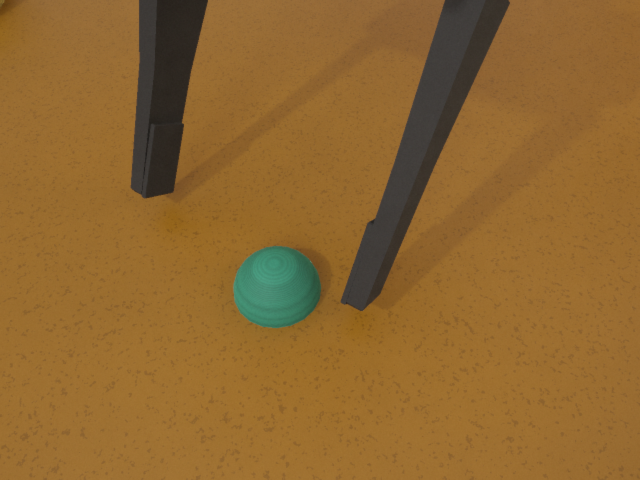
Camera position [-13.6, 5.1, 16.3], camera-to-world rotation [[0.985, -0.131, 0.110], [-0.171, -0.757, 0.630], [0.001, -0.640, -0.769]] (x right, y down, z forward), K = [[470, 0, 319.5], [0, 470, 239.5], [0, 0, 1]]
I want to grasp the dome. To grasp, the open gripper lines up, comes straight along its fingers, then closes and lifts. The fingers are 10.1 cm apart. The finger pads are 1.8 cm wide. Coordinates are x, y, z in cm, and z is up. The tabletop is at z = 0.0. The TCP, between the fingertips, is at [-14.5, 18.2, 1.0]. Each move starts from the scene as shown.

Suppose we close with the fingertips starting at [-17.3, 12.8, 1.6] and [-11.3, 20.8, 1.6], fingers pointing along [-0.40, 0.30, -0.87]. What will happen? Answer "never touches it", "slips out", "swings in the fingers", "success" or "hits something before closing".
slips out

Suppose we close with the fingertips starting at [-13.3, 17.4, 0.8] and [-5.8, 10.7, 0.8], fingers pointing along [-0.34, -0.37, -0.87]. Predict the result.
A finger hits the dome on the way in.

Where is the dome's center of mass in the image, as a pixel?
[276, 279]

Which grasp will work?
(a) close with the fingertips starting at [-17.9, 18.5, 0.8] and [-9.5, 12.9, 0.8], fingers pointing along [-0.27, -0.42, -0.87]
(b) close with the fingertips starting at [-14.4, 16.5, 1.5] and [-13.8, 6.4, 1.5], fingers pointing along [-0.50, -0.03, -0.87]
(a)

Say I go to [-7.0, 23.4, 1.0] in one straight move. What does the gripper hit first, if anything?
Nothing

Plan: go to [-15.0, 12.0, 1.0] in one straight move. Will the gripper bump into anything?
No.
